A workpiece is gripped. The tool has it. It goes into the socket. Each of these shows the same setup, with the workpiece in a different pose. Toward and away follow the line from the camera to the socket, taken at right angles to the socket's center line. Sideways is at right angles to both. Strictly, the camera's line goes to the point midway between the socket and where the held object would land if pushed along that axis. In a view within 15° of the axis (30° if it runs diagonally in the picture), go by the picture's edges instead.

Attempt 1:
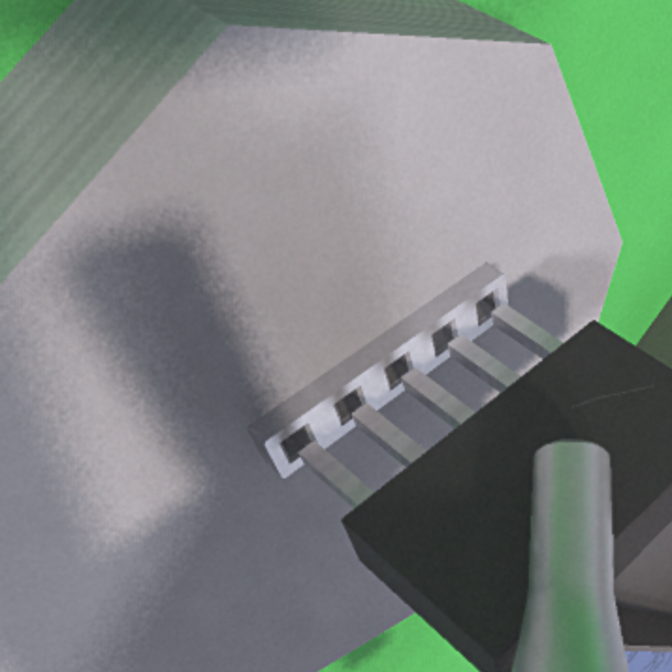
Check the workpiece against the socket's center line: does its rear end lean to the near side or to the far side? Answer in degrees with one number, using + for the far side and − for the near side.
0
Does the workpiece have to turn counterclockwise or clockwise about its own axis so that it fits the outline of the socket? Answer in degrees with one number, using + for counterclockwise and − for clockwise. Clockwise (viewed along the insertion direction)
0
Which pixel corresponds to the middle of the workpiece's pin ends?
(409, 378)

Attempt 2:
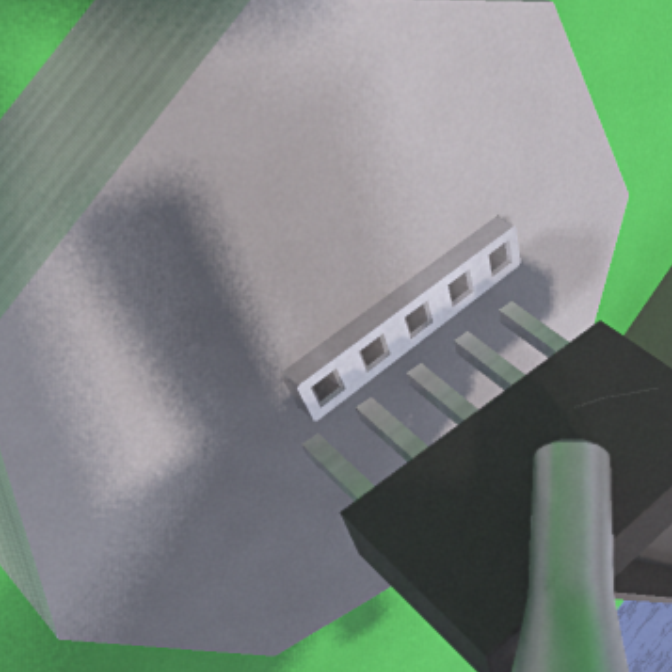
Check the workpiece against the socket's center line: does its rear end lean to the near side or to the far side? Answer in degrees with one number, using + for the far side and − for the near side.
-1
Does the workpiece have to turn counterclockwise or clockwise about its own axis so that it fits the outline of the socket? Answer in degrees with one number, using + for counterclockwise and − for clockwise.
+3
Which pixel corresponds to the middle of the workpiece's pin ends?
(415, 374)

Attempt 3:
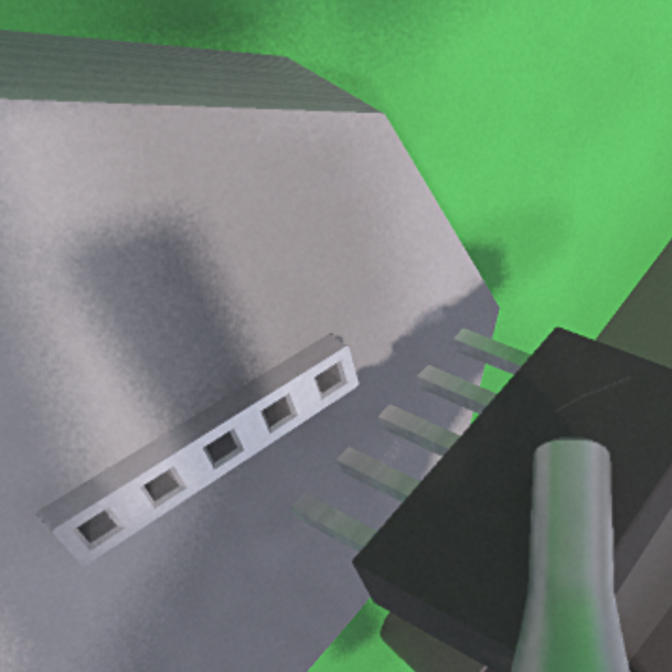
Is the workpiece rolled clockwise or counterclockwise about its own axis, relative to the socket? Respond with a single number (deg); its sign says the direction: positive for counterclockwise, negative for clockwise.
+3
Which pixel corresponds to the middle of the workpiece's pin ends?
(386, 416)

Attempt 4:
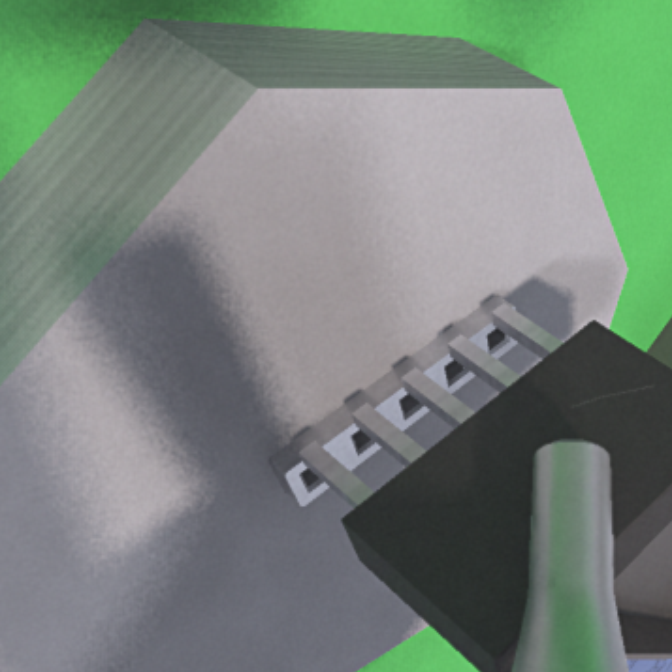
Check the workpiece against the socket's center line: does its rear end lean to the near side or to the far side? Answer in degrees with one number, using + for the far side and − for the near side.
0
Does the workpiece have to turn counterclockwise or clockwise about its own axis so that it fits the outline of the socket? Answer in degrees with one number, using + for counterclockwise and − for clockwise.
0
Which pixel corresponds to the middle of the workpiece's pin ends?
(409, 378)

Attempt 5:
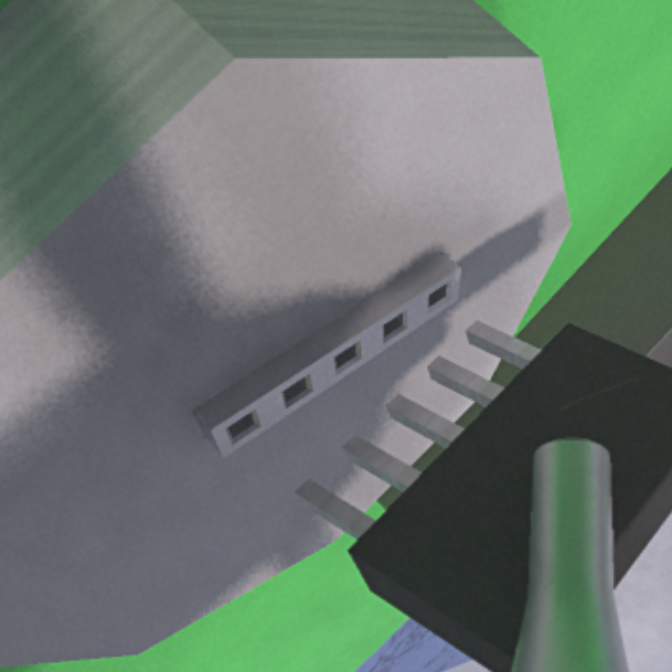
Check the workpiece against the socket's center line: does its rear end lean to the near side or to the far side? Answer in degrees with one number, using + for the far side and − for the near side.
-15
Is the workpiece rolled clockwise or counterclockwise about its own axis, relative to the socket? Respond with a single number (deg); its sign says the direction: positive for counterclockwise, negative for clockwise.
+1
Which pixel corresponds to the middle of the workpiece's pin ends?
(394, 405)

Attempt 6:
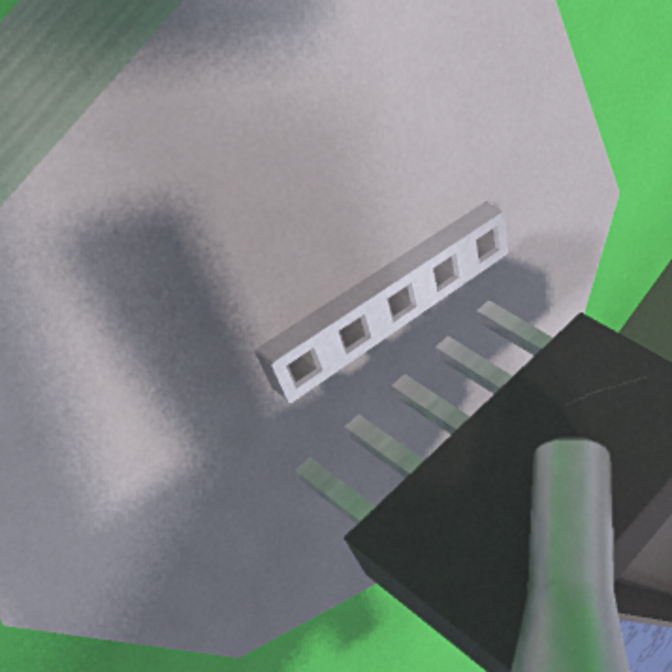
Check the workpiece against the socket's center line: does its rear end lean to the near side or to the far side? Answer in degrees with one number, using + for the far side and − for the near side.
+2
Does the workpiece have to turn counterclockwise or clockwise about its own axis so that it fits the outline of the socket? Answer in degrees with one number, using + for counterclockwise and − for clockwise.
-3
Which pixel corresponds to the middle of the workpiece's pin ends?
(400, 385)

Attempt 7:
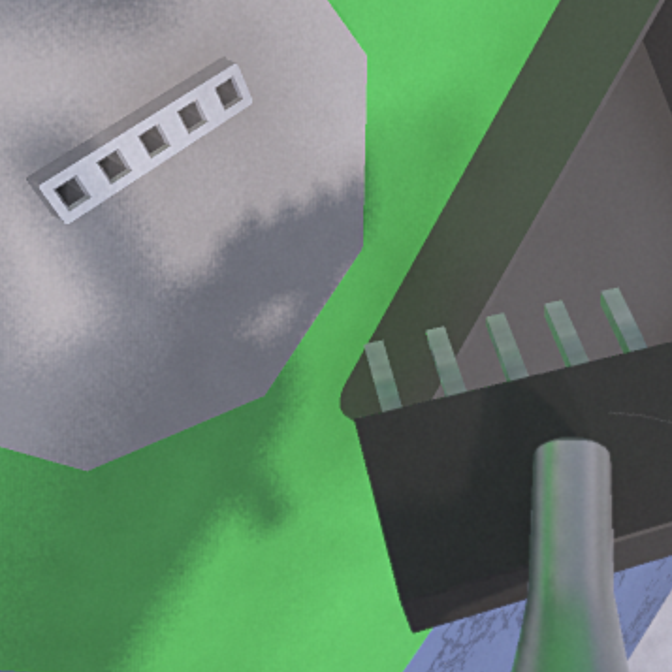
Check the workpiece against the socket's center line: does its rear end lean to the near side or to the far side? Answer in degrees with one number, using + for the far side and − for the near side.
-17
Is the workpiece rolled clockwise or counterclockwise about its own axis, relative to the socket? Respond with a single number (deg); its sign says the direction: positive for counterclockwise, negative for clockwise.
-4
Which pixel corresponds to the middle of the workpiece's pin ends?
(495, 321)

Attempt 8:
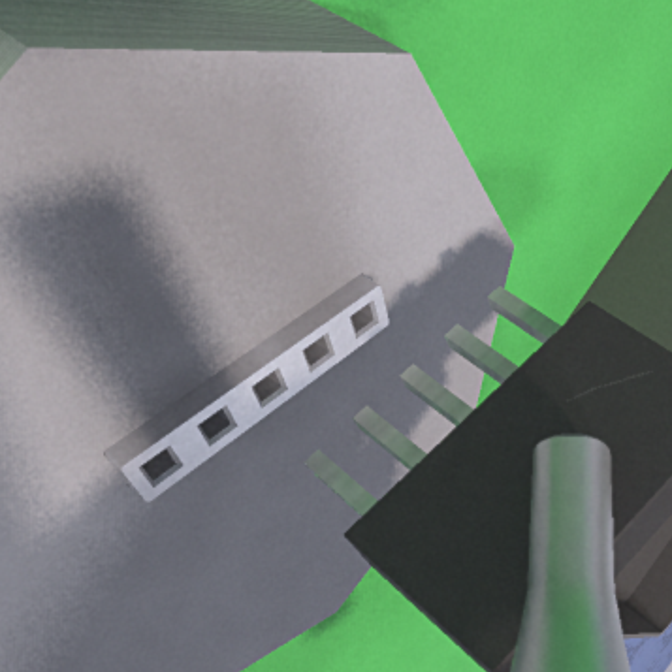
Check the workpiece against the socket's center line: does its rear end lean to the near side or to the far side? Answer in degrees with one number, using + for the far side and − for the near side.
-3
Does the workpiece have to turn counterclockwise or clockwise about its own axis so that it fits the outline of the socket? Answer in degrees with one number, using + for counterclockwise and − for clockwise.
-9
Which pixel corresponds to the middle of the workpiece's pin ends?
(409, 375)
